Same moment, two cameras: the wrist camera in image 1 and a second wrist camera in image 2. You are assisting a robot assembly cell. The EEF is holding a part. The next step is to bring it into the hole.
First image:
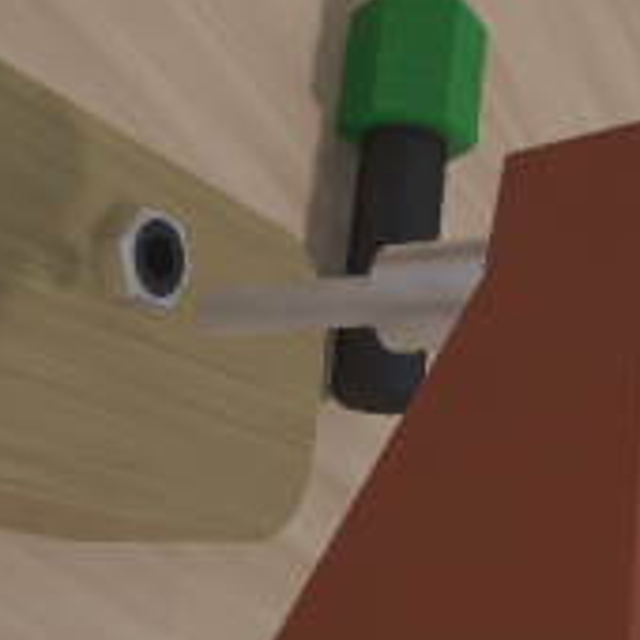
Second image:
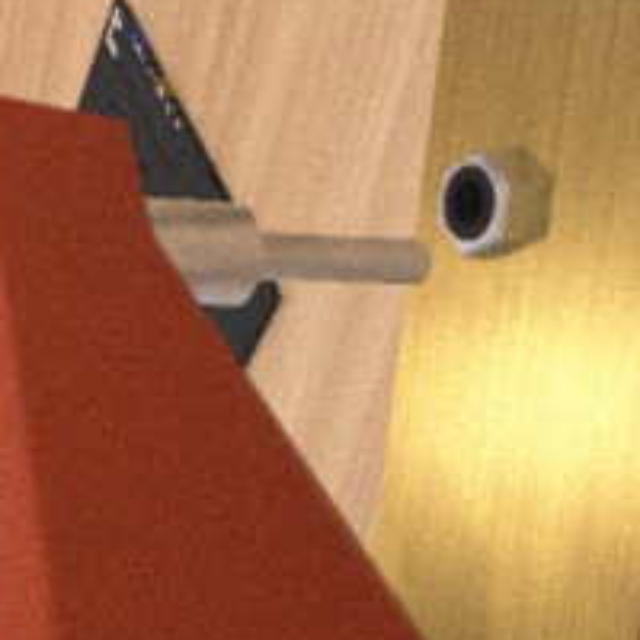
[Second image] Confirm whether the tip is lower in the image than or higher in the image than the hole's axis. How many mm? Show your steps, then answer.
Tip at [421, 262], hole at [468, 203]
Gap along the axis ≈ 9.7 mm
Pushed straight in, it lands at [514, 266]
Its miss has a component of 60.8 px toward the bottom of the picture
Scale that way ≈ 10.9 px/mm
Offset = 60.8 / 10.9 = 5.6 mm
Answer: Lower, 5.6 mm
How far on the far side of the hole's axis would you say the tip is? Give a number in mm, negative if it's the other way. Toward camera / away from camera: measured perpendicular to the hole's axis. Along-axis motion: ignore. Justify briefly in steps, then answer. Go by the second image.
The second image: tip at [421, 262], hole at [468, 203]
The first image: tip at [206, 312], hole at [159, 257]
Let g be the gap along the axis, d the offset away from the second image's camera, and s the offset downward in the second image
s ≈ 5.6 mm
In the second image it looks 3.5 mm out along the axis: 0.78 g + 0.62 d - 0.02 s = 3.5
In the first image it looks 5.0 mm across the axis (down is positive): -0.97 d - 0.24 s = 5.0
Solving: g = 9.8 mm, d = -6.5 mm
Answer: -6.5
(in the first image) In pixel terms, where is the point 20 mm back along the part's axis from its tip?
[417, 297]
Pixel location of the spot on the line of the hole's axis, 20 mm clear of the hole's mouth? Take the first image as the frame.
[348, 240]
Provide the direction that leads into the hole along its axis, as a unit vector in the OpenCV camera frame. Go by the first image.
[-0.92, 0.09, 0.38]
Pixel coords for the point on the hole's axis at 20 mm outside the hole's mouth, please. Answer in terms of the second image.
[280, 191]
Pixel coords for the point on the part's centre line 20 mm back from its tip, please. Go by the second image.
[214, 253]
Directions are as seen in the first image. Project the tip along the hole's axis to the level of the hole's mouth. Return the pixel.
[114, 319]
